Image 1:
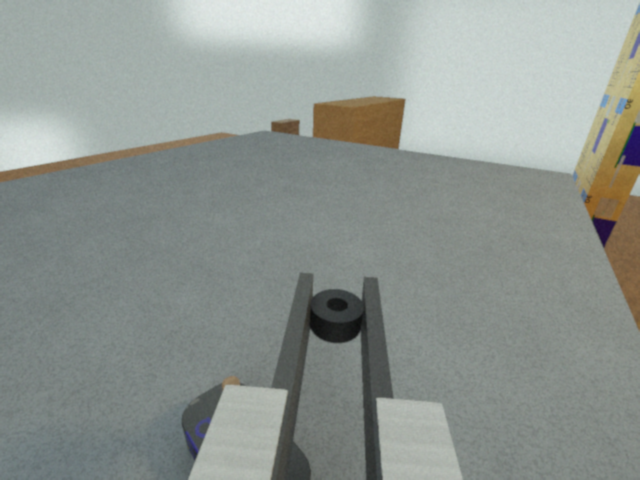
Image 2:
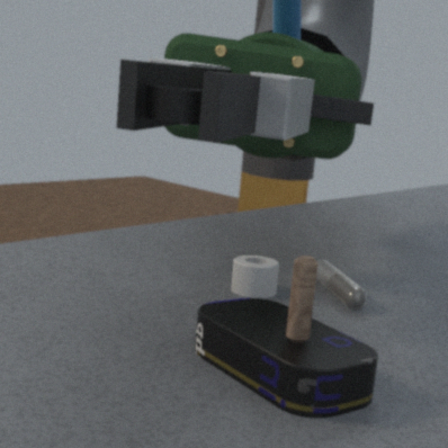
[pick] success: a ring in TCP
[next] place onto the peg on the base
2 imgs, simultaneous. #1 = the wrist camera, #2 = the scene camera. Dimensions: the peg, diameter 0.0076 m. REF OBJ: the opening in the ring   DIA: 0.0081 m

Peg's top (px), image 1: [230, 380]
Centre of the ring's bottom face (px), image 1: [335, 325]
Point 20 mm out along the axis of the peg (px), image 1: [226, 346]
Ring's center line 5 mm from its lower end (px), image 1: [336, 315]
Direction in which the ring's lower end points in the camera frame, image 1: [-0.06, 0.89, 0.45]
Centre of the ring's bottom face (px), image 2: [178, 121]
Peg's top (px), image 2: [306, 257]
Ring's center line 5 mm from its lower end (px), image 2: [179, 104]
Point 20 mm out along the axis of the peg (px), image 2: [313, 194]
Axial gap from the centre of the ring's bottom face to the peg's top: 36.6 mm
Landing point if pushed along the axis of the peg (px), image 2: [170, 237]
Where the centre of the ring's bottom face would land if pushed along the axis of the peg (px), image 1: [330, 390]
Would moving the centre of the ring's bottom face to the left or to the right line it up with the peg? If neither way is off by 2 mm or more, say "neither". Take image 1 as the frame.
Left
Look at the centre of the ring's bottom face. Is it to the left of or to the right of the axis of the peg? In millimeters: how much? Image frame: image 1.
Right, 43.1 mm
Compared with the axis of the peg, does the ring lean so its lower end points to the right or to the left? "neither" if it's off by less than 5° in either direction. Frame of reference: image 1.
neither
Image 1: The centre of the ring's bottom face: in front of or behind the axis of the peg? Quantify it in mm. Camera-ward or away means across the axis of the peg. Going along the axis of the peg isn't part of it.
In front, 9.7 mm
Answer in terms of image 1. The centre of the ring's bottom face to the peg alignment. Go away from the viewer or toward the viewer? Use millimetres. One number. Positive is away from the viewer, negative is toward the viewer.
+9.7
